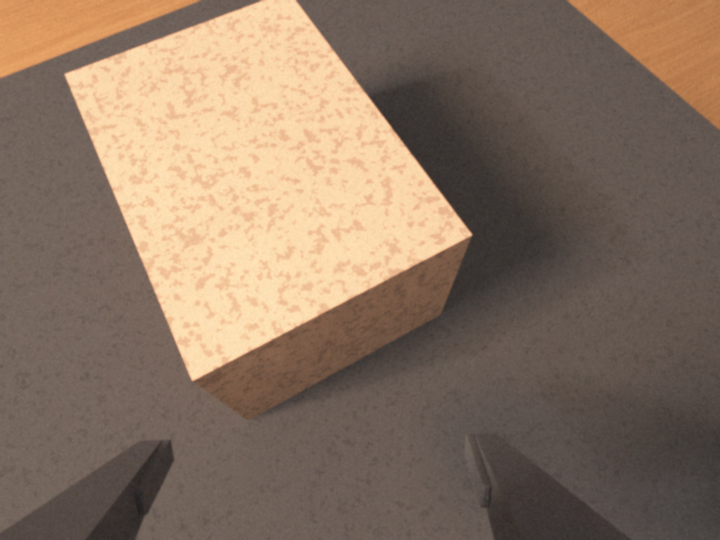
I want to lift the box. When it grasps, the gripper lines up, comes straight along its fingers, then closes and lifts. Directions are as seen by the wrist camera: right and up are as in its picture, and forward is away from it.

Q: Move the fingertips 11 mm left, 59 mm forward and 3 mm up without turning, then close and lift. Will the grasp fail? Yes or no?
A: Yes
